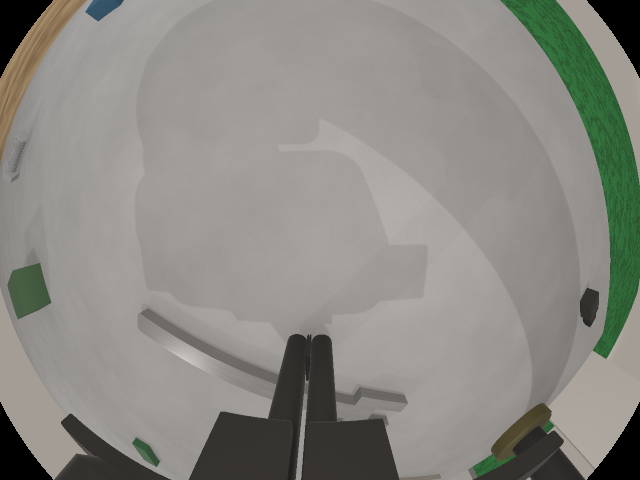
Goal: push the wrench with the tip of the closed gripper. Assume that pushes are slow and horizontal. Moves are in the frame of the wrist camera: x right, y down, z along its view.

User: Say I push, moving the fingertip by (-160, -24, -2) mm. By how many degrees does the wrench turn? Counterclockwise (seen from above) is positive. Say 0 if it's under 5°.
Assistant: 0

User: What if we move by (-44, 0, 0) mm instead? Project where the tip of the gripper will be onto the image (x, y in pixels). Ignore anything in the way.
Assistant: (221, 340)
